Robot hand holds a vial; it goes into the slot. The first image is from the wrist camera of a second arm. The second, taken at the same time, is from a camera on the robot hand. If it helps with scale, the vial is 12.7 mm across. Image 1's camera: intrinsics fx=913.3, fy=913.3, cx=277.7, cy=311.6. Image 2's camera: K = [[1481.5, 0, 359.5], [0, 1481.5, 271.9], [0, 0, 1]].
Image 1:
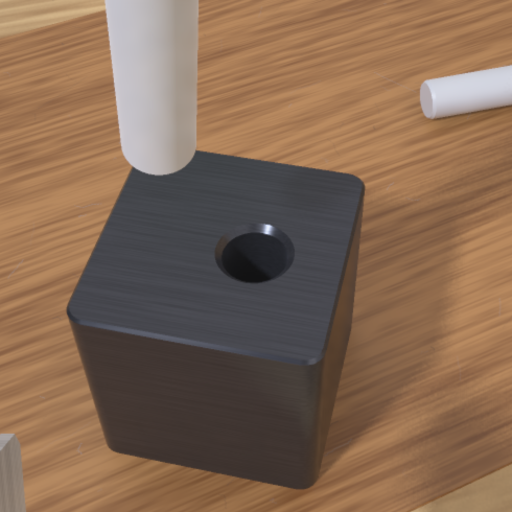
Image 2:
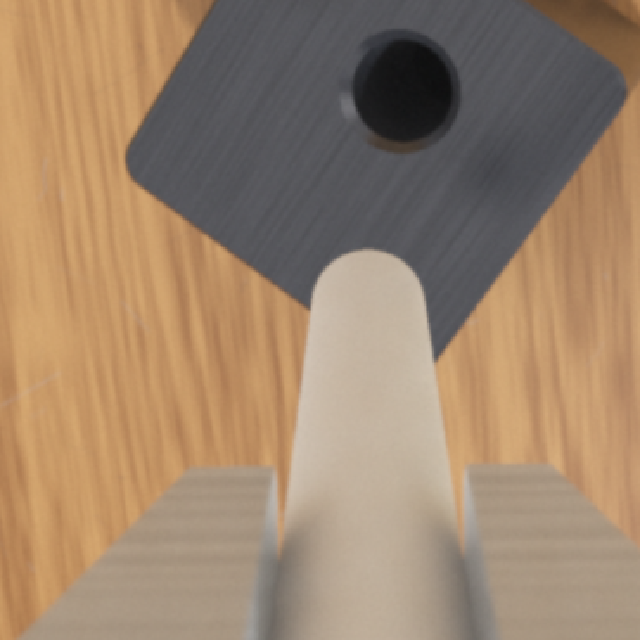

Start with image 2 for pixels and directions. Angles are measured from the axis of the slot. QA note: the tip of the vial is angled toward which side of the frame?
Left
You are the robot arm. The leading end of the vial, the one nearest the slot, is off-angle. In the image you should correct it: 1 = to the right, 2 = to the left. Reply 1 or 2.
1
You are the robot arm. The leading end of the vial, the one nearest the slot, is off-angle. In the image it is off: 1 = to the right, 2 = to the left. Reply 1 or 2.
2
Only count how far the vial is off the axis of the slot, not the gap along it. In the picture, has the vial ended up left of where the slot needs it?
No
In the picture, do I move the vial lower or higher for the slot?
Move it higher in the picture.
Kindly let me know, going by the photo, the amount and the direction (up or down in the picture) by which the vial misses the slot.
Down, 18.5 mm
